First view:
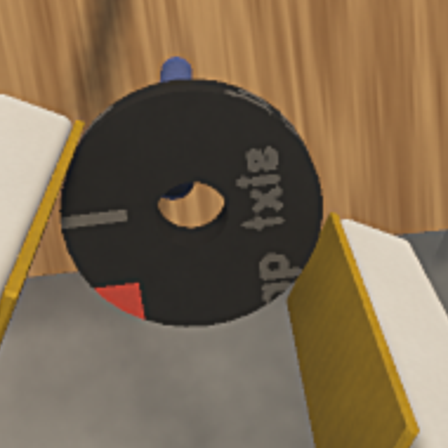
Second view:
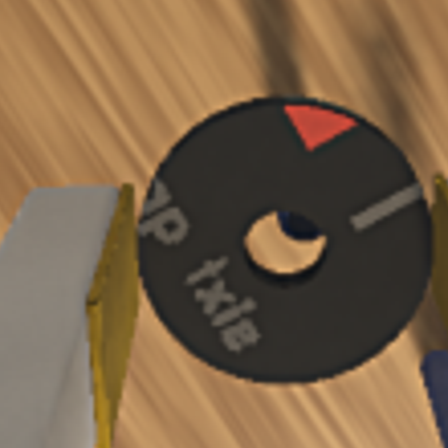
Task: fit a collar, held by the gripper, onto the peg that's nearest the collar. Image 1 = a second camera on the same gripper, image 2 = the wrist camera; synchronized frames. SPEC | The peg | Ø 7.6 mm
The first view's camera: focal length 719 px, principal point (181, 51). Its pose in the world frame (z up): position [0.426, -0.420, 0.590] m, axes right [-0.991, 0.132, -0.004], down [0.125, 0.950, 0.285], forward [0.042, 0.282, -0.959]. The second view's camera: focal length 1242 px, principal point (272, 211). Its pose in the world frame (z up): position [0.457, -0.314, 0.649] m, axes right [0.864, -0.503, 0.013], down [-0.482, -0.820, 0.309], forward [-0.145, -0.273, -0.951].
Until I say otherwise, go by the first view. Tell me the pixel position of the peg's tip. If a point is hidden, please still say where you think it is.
(172, 183)
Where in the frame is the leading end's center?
(190, 196)
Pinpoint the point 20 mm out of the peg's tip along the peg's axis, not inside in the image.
(170, 249)
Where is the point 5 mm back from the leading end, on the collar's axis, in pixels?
(191, 212)
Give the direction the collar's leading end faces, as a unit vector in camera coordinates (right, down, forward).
[-0.02, -0.28, 0.96]
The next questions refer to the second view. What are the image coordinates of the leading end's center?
(285, 235)
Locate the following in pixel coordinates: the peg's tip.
(304, 220)
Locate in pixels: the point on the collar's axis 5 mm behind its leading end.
(285, 248)
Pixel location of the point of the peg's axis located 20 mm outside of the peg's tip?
(310, 270)
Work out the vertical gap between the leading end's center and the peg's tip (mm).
4.1 mm
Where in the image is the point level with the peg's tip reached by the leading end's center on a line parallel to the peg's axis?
(284, 226)
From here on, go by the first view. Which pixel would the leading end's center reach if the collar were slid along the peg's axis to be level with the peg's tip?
(190, 184)
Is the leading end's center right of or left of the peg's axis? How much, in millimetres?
Right, 3.0 mm
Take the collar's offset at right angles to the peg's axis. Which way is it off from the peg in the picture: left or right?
Right
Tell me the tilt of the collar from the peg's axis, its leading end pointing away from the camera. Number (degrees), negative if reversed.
0
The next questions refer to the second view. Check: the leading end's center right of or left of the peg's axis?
Left
